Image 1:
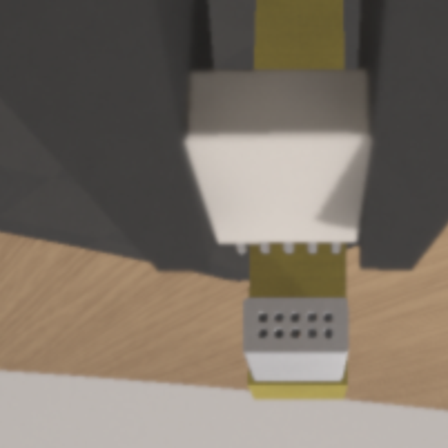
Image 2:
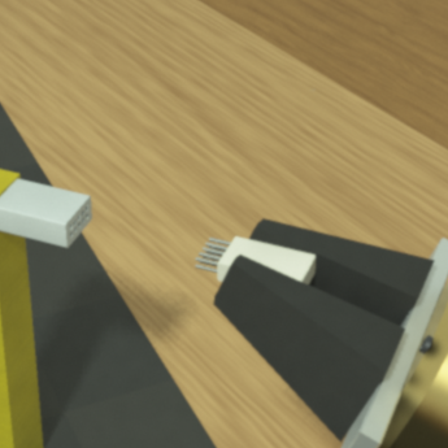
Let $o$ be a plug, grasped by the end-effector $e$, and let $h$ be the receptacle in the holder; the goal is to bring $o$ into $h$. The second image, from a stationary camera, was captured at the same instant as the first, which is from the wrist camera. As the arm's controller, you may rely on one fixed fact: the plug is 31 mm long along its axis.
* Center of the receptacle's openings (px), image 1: (295, 325)
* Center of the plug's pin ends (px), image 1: (289, 238)
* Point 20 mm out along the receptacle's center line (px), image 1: (293, 289)
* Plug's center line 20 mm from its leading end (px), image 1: (283, 163)
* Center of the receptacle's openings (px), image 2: (79, 221)
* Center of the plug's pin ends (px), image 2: (203, 252)
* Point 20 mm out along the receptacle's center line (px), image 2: (140, 236)
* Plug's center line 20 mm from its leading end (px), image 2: (269, 268)
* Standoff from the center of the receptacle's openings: 39.6 mm
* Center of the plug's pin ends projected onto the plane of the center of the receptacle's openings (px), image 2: (79, 222)
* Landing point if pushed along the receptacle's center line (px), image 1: (295, 323)
